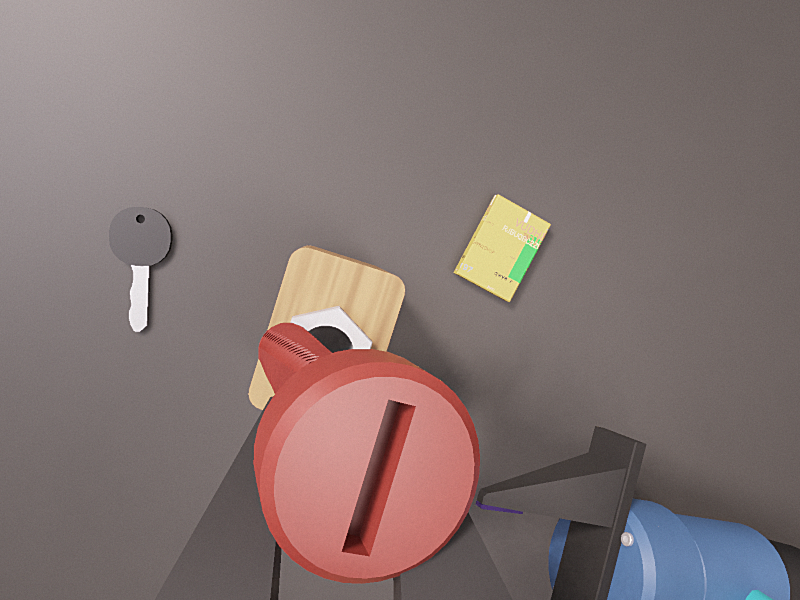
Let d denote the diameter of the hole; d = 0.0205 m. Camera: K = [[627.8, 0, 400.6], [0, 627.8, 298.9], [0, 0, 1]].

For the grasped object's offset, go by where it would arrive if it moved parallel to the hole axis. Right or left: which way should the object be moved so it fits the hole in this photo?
right
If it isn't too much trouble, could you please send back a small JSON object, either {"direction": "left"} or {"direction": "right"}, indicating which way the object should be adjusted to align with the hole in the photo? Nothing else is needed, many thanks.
{"direction": "right"}
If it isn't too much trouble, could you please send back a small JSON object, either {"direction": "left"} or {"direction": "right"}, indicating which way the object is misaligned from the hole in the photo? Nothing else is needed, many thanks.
{"direction": "left"}
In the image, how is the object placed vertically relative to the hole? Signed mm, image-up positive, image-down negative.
+2 mm
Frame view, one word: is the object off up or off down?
up
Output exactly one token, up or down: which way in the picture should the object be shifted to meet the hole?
down
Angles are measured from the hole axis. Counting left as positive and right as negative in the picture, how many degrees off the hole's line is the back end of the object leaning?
-10°
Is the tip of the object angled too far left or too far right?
Too far left
